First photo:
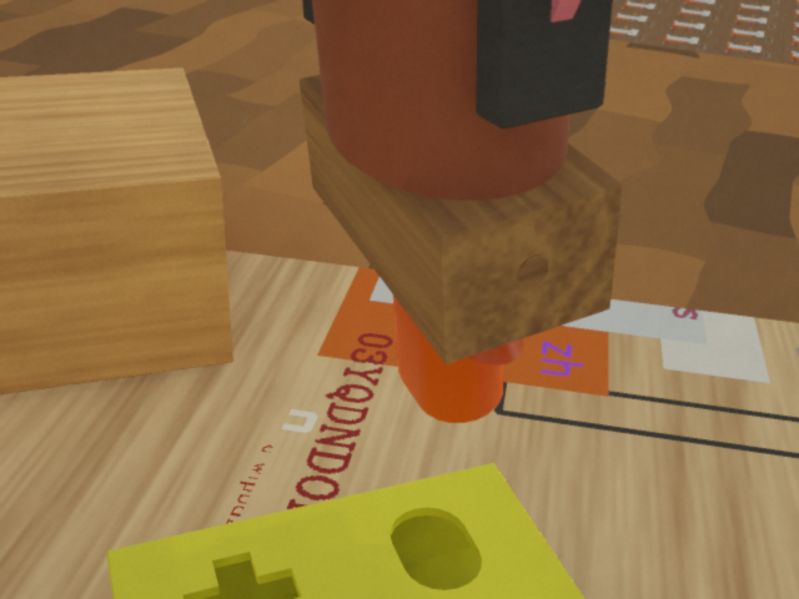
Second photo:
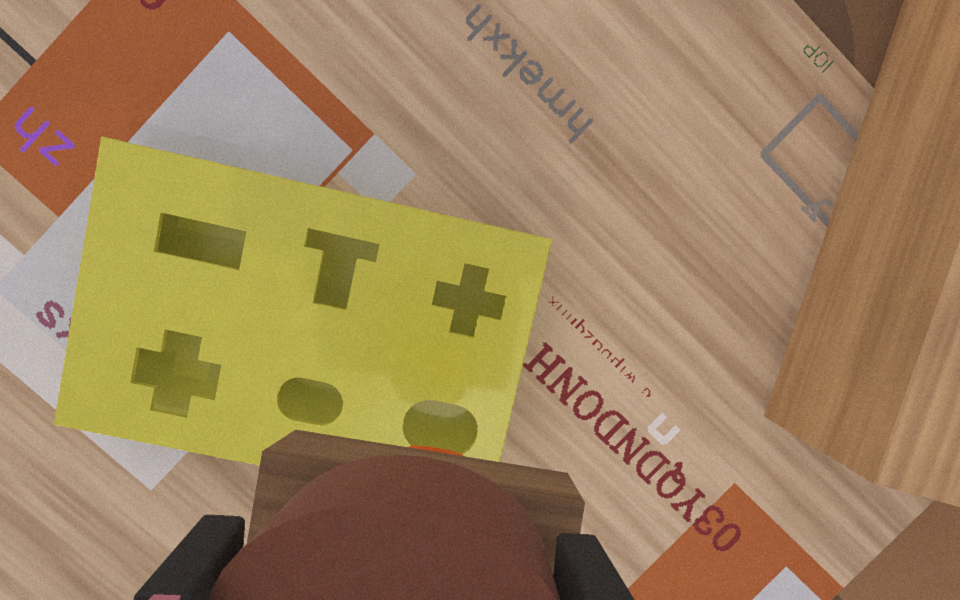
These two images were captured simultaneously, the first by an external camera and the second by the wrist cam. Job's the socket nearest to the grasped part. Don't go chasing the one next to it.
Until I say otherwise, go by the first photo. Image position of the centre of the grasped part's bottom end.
[449, 382]

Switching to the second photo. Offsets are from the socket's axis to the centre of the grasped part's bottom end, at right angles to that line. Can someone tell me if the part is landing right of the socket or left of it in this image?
It's landing left of it.

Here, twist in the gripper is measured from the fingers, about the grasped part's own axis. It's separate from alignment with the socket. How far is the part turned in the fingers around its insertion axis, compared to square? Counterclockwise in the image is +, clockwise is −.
-5°

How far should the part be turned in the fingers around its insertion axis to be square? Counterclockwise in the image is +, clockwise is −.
5°

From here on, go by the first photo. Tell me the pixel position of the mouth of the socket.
[435, 546]

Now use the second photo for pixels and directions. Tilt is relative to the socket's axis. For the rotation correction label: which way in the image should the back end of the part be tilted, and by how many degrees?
Right, 3°

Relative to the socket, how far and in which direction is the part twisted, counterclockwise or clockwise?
It's twisted 3° counterclockwise.

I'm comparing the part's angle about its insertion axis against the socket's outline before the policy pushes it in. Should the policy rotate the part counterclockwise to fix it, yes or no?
No.

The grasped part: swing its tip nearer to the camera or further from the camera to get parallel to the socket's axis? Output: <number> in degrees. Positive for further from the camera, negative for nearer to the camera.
-7

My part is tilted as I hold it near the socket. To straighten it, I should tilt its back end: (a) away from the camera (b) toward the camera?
a

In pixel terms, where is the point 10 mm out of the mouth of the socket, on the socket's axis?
[439, 438]

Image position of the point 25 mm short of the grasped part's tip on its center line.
[423, 507]

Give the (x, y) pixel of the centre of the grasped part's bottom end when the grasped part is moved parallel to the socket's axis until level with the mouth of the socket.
[435, 425]

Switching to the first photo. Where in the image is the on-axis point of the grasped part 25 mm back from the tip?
[446, 278]

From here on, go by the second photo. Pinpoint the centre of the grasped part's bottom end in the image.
[431, 479]

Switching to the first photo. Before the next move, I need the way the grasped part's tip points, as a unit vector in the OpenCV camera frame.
[0.05, 0.80, 0.60]

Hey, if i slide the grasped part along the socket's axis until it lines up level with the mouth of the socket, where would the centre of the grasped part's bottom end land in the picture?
[436, 552]

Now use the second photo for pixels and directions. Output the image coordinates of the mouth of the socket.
[440, 428]

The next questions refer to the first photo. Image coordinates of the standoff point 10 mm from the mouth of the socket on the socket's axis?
[438, 513]
